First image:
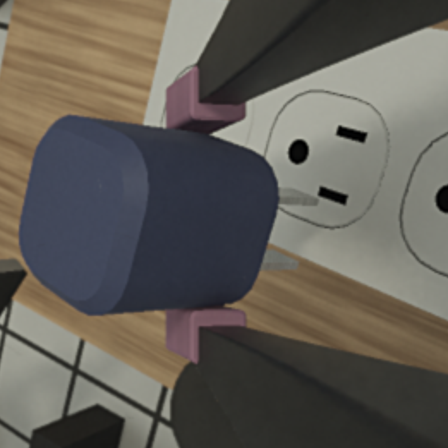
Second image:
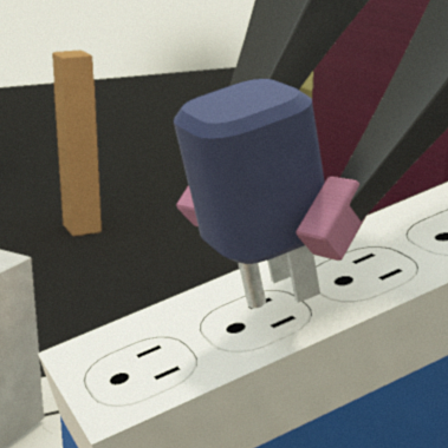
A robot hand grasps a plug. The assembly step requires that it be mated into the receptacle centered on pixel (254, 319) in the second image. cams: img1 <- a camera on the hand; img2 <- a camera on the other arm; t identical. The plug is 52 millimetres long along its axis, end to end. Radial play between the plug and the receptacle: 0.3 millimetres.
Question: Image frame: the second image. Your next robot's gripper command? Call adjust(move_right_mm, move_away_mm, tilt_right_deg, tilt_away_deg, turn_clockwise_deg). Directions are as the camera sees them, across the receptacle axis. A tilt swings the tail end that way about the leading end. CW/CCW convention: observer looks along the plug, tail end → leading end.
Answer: adjust(-7.0, 10.9, 0, 0, -1)

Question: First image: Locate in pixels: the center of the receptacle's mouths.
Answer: (321, 158)

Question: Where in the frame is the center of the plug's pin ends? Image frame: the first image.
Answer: (275, 219)

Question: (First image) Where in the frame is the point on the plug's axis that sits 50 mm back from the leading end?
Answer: (75, 213)

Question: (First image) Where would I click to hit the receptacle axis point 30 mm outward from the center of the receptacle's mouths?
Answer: (225, 146)

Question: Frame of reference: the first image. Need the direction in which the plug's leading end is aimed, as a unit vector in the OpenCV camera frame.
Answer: [0.75, 0.00, 0.66]

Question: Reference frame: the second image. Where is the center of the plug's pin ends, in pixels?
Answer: (277, 295)

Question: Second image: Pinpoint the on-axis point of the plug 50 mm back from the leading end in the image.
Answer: (240, 107)

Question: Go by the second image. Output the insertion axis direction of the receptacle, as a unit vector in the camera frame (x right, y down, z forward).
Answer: [0.22, 0.86, 0.46]

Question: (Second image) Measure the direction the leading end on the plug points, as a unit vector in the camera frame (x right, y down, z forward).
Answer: [0.22, 0.86, 0.46]

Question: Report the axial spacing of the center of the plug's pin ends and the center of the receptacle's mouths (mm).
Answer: 12 mm

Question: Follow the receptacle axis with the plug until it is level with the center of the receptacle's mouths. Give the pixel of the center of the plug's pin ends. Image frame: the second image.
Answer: (285, 336)

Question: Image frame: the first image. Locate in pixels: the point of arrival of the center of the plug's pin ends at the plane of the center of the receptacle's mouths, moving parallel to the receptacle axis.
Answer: (312, 221)
